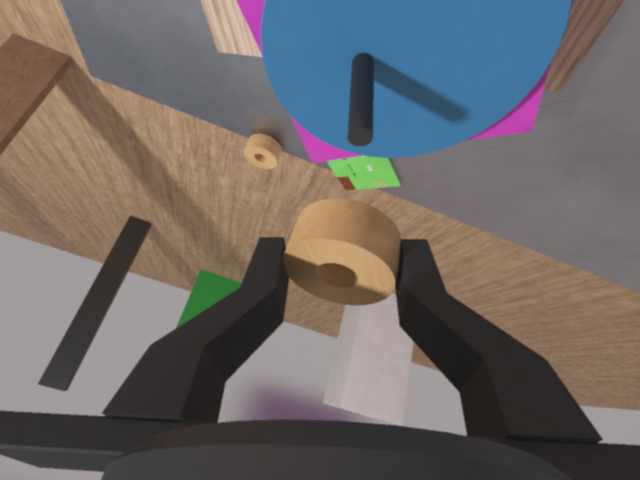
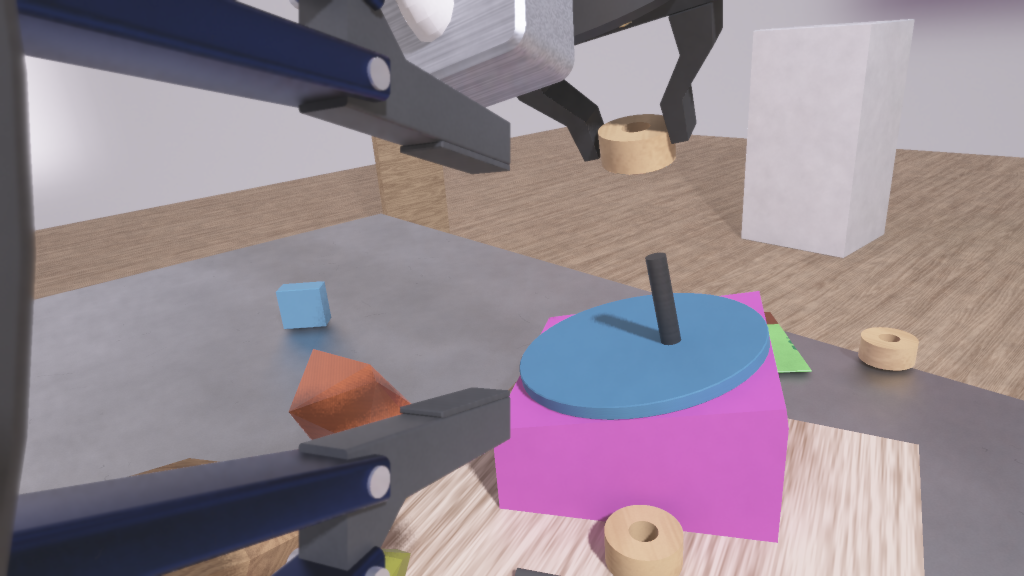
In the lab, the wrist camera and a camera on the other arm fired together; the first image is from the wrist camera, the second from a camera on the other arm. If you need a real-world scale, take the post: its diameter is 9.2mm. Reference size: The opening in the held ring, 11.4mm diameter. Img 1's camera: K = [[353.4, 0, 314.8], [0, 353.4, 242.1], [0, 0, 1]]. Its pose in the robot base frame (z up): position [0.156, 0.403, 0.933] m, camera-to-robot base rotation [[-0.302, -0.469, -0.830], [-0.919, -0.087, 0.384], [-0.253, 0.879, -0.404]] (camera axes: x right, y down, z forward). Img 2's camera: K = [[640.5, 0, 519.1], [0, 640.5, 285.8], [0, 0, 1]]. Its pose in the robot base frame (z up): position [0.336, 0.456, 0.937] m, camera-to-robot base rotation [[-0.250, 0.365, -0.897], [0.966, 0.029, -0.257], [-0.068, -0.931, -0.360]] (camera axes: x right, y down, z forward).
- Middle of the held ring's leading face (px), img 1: [347, 235]
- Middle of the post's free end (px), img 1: [360, 137]
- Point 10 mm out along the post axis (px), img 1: [359, 158]
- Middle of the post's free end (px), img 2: [655, 256]
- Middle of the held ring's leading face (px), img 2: [638, 159]
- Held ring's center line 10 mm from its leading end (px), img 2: [636, 136]
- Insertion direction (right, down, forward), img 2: [0.24, 0.92, 0.31]
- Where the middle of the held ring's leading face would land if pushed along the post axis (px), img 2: [656, 261]
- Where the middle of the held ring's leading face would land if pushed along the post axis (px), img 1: [353, 123]
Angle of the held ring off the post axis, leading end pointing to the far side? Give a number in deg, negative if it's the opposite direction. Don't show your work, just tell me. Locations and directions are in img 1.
10
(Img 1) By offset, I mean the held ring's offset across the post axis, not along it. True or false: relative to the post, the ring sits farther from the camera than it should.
False
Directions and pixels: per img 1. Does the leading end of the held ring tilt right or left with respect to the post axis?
Right
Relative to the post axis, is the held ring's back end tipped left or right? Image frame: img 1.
Left
